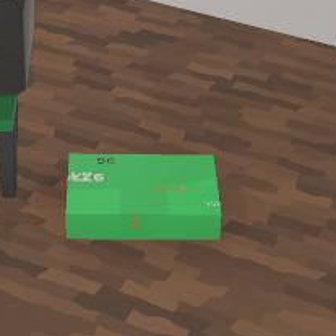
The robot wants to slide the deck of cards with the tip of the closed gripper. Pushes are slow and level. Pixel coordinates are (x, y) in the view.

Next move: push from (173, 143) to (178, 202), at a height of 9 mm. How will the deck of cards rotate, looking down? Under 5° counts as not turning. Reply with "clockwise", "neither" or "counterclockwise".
clockwise
